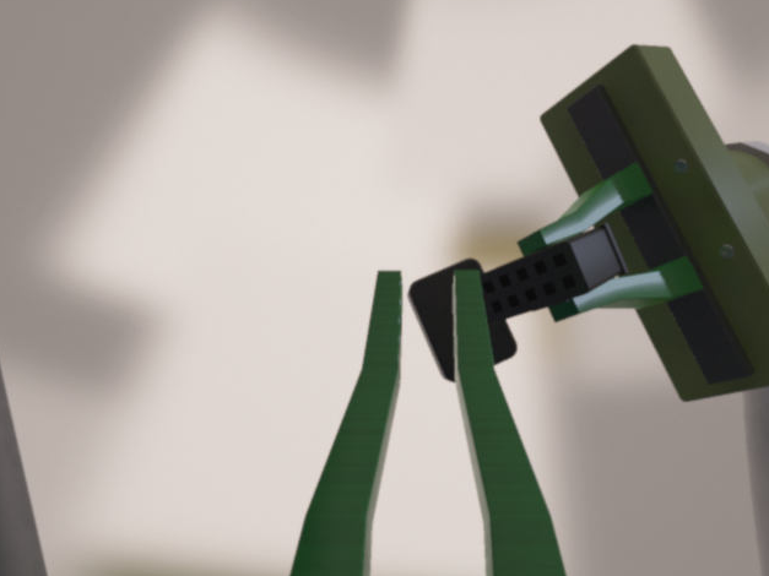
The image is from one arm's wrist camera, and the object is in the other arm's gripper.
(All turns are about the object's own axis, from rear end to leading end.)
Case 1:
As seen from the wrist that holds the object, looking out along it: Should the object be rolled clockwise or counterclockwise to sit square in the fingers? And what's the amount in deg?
clockwise, 4°

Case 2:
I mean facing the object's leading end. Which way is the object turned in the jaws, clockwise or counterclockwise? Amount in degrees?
clockwise, 4°
